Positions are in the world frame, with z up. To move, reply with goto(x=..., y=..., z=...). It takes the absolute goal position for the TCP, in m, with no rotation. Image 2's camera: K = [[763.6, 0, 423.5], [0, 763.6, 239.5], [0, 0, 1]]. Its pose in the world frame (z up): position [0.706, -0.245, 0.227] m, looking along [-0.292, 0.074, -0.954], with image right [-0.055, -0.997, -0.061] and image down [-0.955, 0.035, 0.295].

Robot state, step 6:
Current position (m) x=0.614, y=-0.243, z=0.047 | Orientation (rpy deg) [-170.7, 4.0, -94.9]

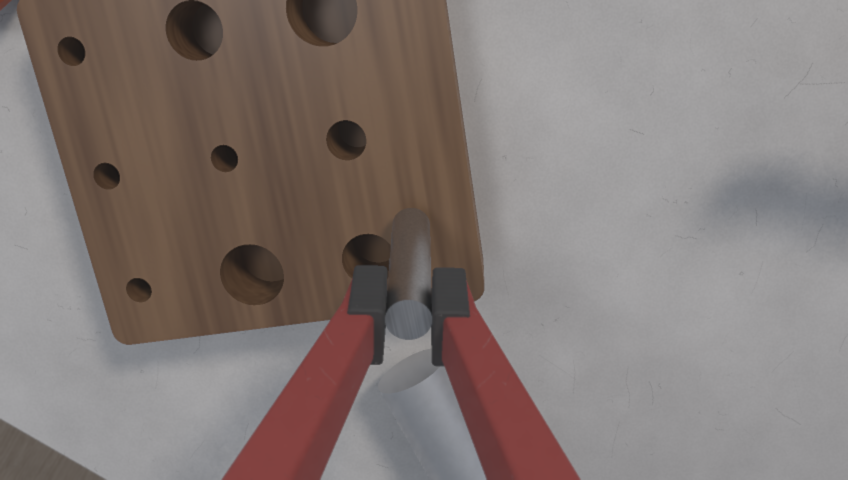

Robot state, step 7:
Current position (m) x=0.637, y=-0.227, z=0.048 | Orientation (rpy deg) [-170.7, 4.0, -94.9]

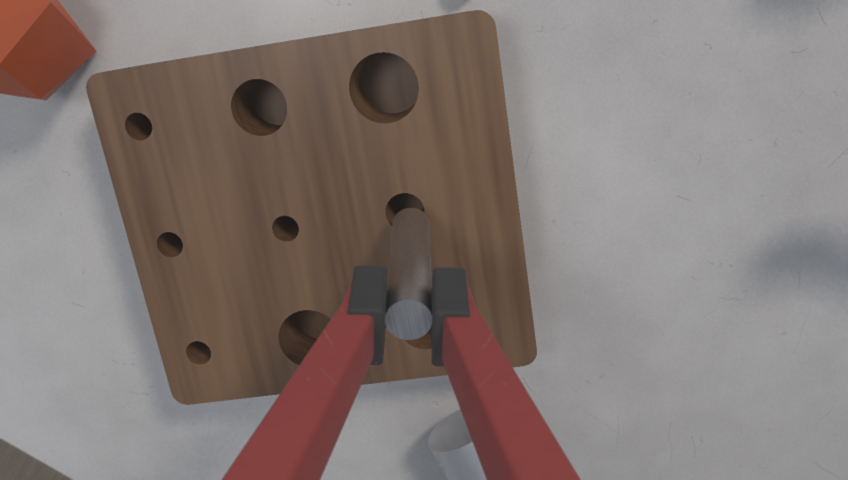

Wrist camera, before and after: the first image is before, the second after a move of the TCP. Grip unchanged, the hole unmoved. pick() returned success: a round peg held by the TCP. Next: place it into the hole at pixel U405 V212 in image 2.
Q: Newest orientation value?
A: [-170.7, 4.0, -94.9]
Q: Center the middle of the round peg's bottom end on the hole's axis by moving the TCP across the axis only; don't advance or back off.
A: goto(x=0.640, y=-0.225, z=0.048)
